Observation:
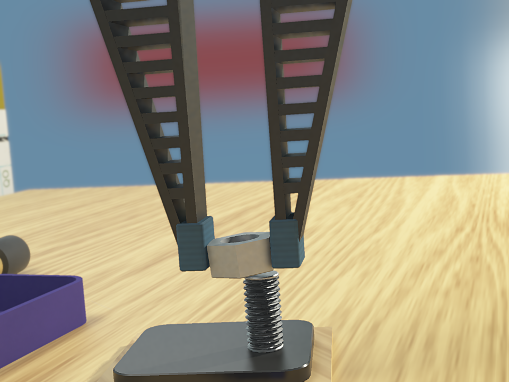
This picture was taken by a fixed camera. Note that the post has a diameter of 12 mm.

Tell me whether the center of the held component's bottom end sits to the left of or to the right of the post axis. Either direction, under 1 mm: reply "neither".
left
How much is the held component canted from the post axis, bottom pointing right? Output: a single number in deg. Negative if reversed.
4.5
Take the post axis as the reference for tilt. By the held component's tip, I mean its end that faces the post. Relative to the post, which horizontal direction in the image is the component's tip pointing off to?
Right
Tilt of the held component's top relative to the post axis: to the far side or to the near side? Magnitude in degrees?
far side, 0.4°
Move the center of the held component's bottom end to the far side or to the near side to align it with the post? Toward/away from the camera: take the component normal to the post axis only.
far side
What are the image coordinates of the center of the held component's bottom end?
[244, 270]
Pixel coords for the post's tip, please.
[260, 273]
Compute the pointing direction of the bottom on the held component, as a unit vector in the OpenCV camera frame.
[0.14, 0.98, 0.11]
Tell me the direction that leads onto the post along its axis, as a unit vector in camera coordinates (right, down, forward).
[0.07, 0.99, 0.12]
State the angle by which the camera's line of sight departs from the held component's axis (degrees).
78.3°
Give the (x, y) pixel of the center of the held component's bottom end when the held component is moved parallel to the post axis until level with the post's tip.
[245, 278]
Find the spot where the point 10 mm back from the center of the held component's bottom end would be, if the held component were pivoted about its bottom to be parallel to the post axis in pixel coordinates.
[242, 238]
